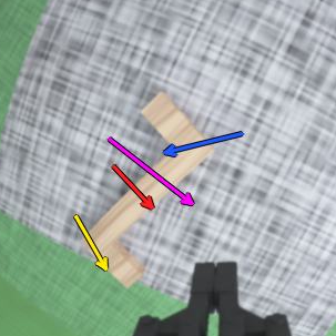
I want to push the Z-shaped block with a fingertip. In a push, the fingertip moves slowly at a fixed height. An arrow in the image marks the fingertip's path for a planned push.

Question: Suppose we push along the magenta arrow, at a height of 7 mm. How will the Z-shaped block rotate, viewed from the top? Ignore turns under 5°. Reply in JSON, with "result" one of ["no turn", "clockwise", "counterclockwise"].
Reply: {"result": "clockwise"}
